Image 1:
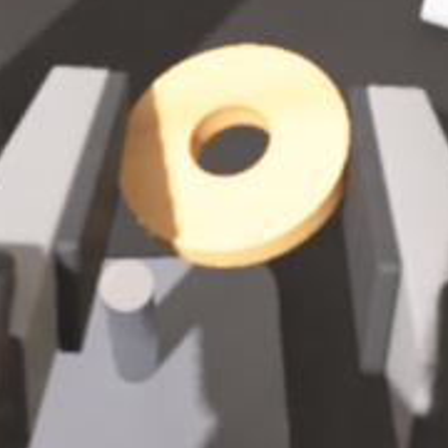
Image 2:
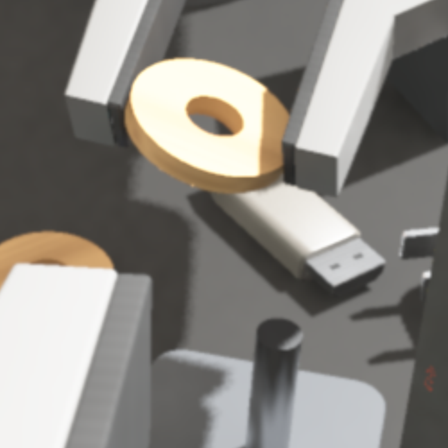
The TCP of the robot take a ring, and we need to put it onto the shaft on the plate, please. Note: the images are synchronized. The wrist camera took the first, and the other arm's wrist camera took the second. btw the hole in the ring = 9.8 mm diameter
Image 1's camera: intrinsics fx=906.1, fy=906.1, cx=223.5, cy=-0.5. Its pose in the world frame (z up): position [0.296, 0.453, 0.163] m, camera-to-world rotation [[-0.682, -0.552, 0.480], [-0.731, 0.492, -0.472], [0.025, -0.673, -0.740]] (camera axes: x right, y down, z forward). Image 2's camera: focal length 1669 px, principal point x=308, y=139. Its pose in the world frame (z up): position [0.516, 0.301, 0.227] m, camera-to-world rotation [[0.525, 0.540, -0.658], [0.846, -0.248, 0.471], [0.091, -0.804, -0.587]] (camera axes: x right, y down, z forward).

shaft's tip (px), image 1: x=126, y=285
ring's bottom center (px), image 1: x=237, y=158
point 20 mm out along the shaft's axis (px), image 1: x=118, y=217
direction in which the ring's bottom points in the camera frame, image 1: [0.24, 0.65, 0.72]
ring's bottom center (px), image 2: x=206, y=135
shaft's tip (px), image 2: x=279, y=333
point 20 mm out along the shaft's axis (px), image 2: x=289, y=242
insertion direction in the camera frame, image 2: [-0.09, 0.80, 0.59]
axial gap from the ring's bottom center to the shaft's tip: 36.9 mm
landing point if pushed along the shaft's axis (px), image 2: x=194, y=310
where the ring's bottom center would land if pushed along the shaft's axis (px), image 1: x=228, y=295

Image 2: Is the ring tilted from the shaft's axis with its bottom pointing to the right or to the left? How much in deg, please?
14.9 degrees left

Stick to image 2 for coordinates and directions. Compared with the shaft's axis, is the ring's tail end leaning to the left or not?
no

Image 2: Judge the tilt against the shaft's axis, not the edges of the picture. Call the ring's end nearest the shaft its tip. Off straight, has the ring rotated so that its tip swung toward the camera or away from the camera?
Away from the camera

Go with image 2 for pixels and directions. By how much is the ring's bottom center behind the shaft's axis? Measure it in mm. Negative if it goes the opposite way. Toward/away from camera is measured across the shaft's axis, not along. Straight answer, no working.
+3.9

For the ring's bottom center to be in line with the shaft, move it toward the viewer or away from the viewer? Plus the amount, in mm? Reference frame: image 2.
3.9 mm toward

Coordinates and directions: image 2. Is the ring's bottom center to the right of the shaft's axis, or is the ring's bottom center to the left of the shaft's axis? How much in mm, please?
14.5 mm left

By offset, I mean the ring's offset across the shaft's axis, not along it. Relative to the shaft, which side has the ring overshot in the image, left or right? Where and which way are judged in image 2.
Left
